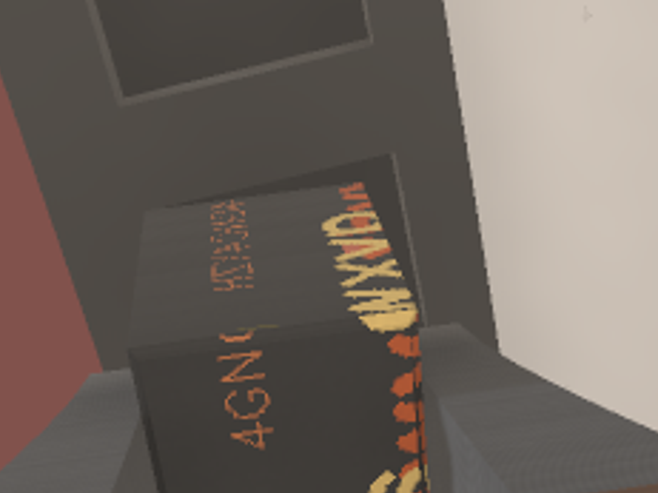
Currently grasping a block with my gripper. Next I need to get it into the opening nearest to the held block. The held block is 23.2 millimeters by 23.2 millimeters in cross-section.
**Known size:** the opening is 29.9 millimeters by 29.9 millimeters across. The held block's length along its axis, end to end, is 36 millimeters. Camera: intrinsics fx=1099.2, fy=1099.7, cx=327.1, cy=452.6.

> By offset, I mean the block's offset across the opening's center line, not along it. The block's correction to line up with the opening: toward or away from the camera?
Away

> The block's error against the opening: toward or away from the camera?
Toward

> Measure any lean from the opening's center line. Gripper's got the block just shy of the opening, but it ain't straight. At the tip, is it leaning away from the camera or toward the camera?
Toward

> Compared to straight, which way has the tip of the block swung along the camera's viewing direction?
Toward the camera

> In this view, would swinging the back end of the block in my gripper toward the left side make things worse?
No

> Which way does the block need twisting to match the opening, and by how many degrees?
Counterclockwise, 6.3°

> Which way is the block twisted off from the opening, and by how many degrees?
Clockwise, 6.3°

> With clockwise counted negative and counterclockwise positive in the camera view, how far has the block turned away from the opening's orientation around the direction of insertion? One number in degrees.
-6.3°

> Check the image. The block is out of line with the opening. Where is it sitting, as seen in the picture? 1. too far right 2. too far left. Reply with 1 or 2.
2

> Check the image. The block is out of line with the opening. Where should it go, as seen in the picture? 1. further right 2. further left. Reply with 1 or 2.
1

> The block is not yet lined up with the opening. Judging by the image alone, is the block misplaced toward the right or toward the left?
Toward the left
